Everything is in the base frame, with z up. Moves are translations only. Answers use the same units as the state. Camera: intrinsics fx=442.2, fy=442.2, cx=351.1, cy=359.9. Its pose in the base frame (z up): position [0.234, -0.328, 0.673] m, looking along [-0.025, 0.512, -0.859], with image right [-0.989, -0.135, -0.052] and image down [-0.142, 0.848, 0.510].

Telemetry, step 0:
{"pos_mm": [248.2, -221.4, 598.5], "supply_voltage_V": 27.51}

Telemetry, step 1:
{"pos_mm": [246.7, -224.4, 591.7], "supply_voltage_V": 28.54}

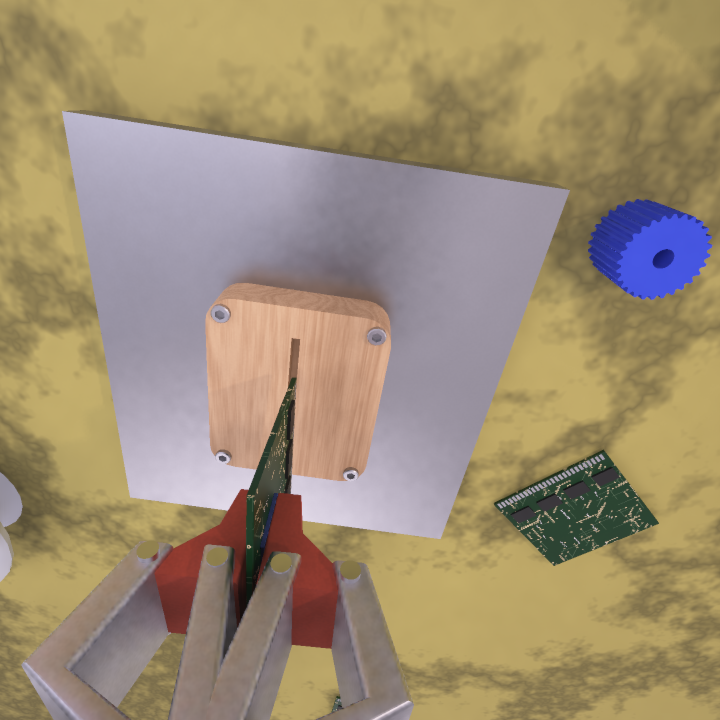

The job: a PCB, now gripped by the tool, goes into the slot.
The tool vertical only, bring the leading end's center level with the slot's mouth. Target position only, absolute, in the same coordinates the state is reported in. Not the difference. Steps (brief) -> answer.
Now at [246.7, -224.4, 591.7]
Move by [0.0, 0.0, -14.5]
x: 246.7 + 0.0 = 246.7
y: -224.4 + 0.0 = -224.4
z: 591.7 - 14.5 = 577.2
Final answer: [246.7, -224.4, 577.2]
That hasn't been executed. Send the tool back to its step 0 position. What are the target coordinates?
[248.2, -221.4, 598.5]
